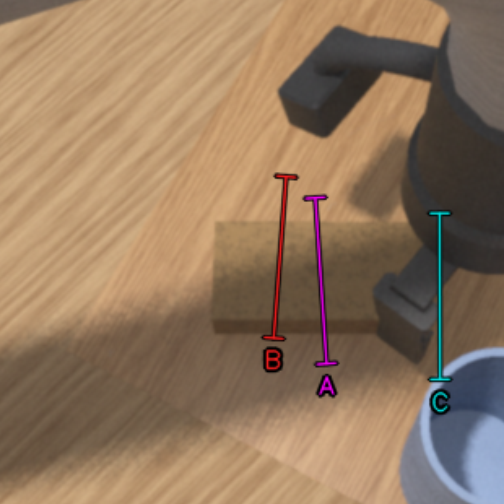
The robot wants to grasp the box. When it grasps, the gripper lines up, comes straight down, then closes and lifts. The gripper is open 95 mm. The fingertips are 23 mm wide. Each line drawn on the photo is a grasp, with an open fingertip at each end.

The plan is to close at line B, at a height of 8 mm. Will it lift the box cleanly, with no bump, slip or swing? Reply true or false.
true
